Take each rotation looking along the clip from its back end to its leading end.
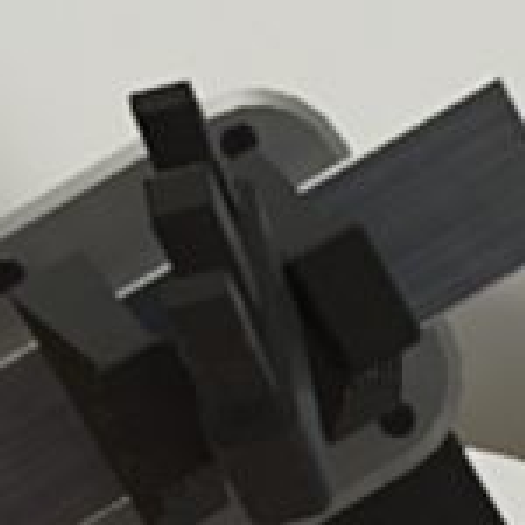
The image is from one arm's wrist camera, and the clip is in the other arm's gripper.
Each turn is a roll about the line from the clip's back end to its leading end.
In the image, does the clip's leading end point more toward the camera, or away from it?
Toward
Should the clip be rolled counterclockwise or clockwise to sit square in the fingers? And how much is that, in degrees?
Clockwise, 18.8°
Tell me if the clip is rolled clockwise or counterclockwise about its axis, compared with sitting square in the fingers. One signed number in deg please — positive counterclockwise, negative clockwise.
18.8
